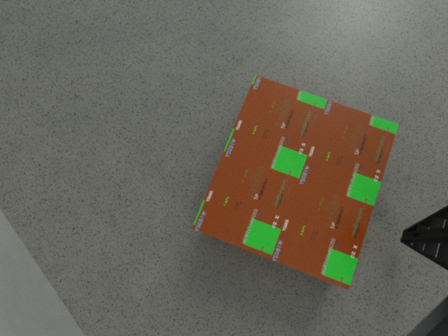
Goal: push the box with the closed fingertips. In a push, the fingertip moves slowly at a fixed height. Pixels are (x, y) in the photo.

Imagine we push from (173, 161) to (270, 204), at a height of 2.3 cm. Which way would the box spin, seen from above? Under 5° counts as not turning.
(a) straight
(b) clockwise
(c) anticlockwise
c
